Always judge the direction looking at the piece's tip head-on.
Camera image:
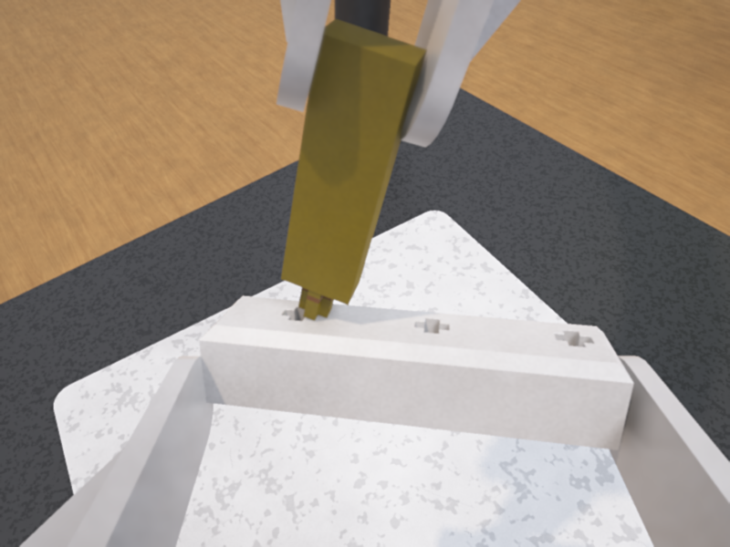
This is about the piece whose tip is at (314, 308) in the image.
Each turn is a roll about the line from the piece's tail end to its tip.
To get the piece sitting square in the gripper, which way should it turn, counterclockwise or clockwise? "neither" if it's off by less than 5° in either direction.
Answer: clockwise
